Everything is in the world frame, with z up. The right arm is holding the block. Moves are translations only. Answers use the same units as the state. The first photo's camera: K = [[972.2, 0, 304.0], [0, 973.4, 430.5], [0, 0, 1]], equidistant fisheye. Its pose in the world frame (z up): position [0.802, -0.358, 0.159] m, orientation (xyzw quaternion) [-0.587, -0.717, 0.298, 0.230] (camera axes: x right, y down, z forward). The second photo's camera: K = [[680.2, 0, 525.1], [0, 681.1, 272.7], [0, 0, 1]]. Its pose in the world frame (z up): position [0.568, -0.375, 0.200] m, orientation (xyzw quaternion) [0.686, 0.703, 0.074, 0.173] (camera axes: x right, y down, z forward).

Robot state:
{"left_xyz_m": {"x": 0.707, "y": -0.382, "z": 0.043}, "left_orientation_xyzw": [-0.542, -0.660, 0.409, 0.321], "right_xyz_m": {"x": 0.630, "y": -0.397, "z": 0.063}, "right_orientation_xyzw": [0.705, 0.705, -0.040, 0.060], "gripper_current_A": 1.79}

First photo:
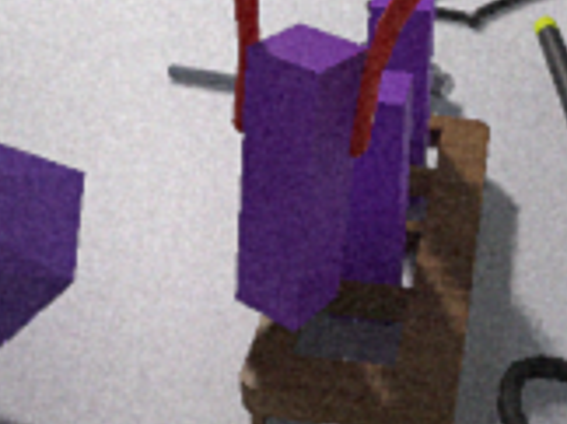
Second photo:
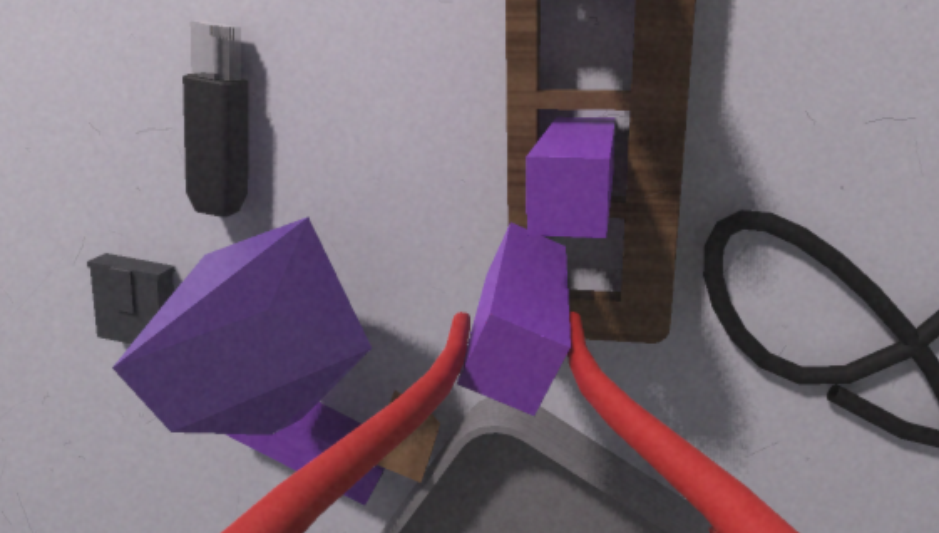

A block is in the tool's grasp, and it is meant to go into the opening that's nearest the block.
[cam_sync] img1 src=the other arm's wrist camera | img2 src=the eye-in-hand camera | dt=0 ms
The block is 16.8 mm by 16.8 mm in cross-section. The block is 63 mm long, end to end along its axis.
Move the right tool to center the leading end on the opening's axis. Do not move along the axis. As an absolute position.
{"x": 0.631, "y": -0.382, "z": 0.063}
